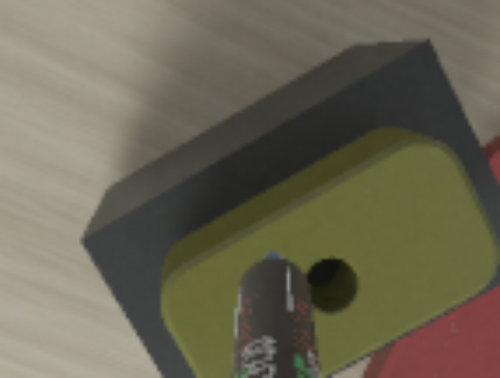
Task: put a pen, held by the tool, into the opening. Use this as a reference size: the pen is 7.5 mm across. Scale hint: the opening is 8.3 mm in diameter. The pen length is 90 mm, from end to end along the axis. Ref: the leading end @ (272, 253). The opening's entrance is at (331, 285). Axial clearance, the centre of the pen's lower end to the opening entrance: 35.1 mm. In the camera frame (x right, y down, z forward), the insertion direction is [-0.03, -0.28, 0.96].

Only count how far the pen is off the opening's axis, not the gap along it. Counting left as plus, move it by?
-11.9 mm
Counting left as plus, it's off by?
11.9 mm
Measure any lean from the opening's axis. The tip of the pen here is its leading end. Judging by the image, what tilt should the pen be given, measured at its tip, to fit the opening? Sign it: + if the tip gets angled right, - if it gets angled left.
-4°
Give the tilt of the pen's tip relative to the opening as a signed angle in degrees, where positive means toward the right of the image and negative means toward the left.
+4°
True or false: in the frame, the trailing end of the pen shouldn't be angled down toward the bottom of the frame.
True
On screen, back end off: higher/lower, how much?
Lower, 5°
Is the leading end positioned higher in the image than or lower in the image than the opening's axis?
higher
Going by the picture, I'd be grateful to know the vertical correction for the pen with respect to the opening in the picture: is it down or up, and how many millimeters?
Down, 10.9 mm
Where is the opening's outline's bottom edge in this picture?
(330, 312)
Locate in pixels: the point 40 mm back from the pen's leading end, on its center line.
(275, 372)
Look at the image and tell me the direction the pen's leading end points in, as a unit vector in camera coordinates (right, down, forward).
[0.04, -0.37, 0.93]
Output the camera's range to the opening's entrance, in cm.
17.3 cm
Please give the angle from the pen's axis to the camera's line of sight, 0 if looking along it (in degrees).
15°
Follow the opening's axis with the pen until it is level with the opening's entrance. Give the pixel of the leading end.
(253, 213)
